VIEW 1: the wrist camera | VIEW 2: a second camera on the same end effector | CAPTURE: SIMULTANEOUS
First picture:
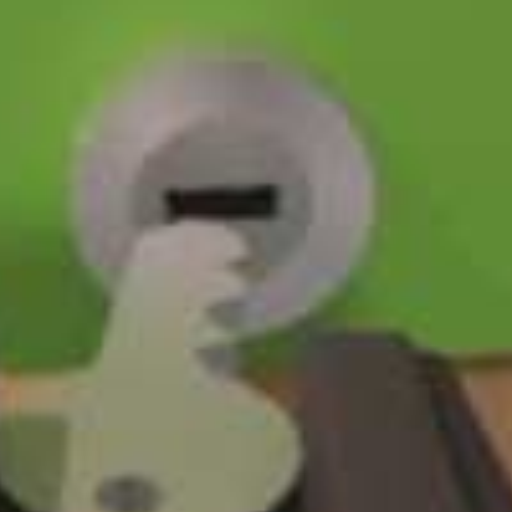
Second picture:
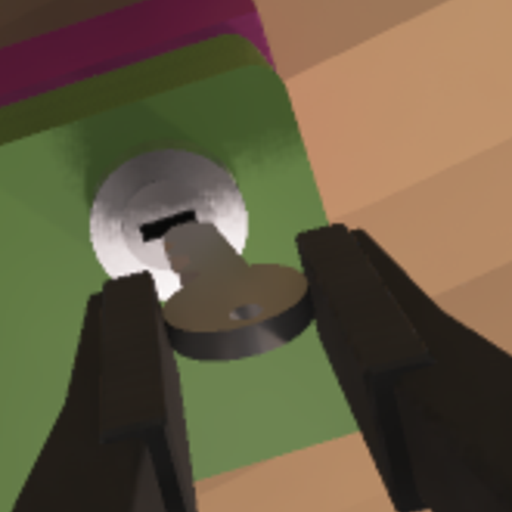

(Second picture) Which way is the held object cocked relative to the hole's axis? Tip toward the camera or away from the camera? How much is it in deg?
away, 1 degree

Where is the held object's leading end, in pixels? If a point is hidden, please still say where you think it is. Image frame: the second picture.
(182, 233)

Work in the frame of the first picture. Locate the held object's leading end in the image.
(202, 238)

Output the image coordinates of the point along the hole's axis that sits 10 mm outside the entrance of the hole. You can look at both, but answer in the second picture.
(172, 247)

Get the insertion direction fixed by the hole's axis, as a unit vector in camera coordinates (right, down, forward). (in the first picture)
[0.02, -0.35, 0.94]

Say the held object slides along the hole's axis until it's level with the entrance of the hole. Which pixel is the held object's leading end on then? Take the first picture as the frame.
(199, 207)

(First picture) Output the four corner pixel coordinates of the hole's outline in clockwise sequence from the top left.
(164, 190), (277, 184), (278, 218), (166, 224)

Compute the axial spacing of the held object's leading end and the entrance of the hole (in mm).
5.8 mm

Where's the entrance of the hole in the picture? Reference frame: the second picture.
(168, 225)

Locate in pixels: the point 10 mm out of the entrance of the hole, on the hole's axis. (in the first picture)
(229, 258)

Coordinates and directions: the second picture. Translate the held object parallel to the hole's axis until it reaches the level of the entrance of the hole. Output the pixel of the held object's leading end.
(179, 221)

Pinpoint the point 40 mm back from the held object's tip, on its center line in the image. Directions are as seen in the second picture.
(254, 333)

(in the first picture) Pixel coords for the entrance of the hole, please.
(221, 204)

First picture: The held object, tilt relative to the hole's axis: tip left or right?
right
